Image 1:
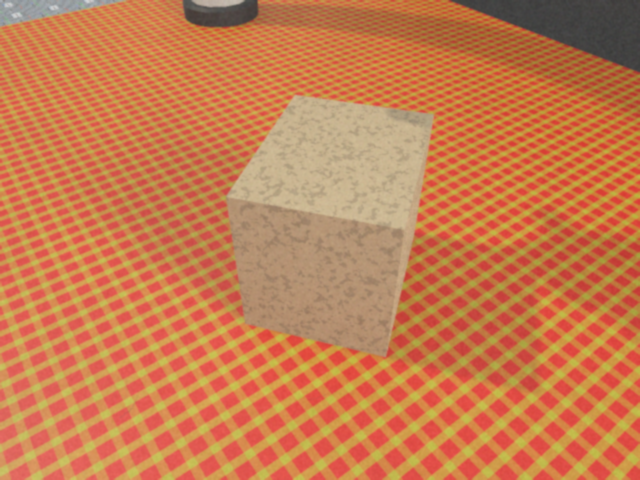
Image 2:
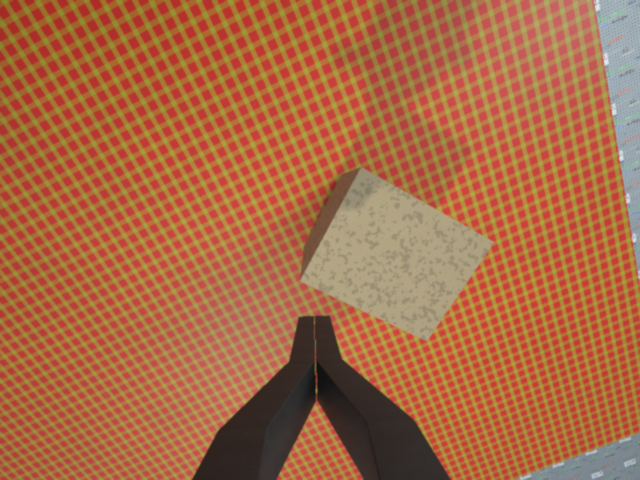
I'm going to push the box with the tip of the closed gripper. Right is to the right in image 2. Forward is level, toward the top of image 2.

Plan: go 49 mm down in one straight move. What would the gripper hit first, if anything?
Nothing
